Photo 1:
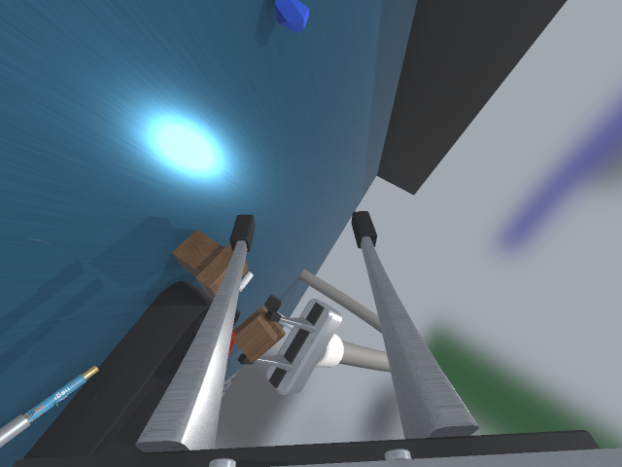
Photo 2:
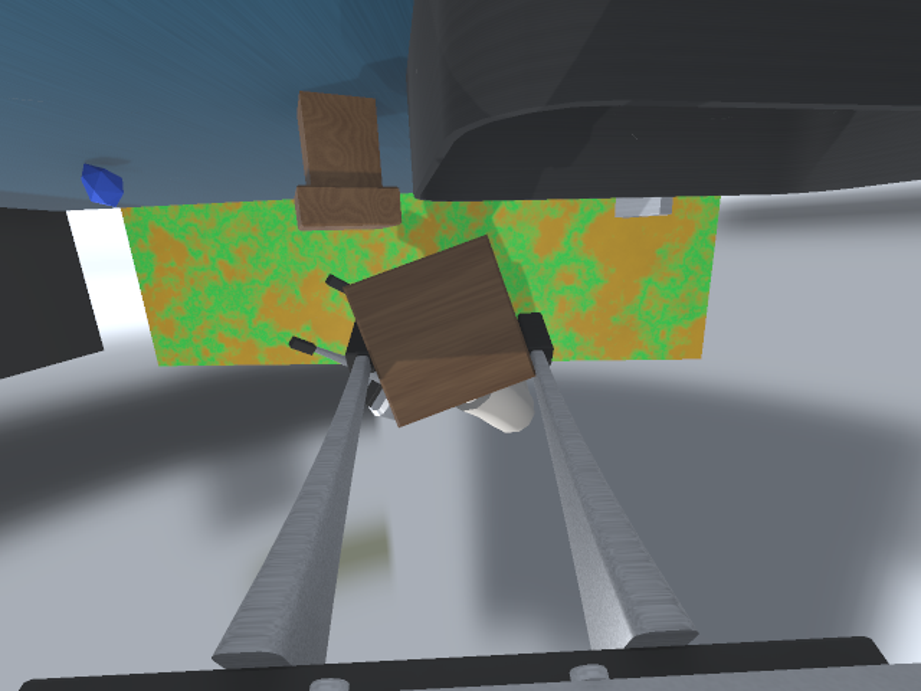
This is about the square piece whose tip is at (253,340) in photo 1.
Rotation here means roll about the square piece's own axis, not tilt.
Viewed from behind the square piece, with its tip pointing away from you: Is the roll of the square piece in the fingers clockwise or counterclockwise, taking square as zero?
Counterclockwise
